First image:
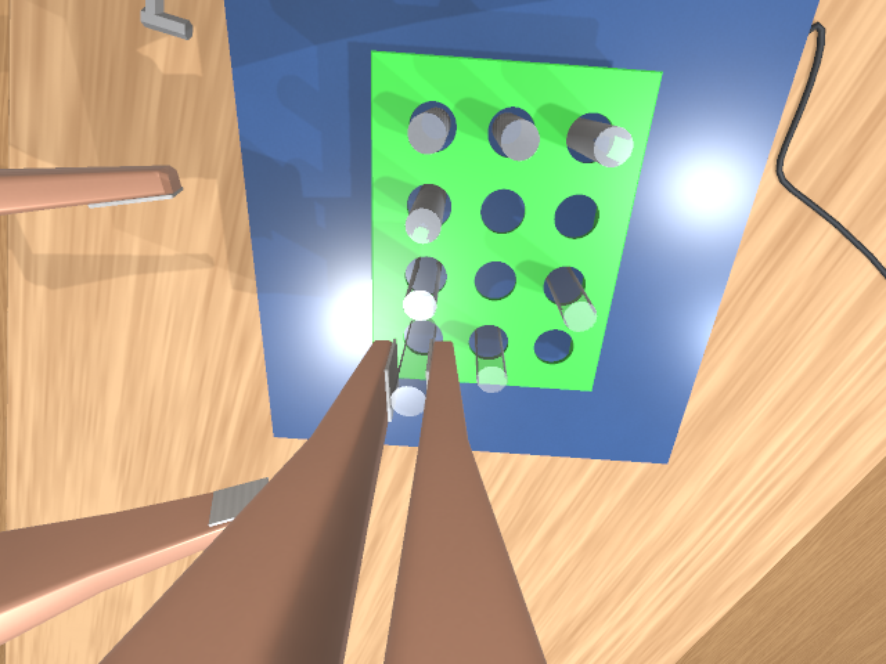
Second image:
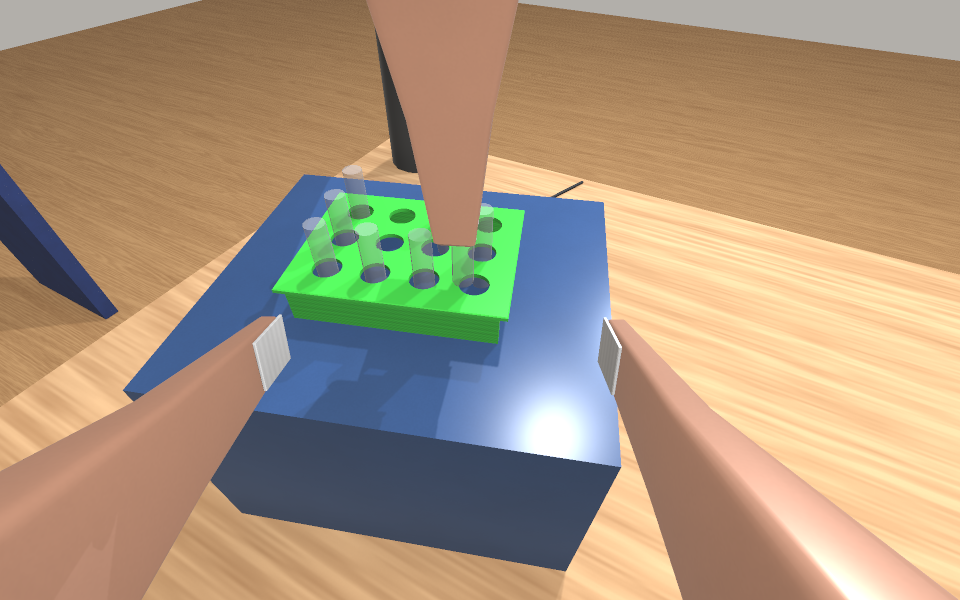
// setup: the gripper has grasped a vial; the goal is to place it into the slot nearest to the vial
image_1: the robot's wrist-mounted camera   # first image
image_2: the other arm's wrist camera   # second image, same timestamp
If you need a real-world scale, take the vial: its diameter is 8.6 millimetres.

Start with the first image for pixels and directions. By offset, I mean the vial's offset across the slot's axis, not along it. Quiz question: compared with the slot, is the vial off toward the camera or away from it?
Toward it
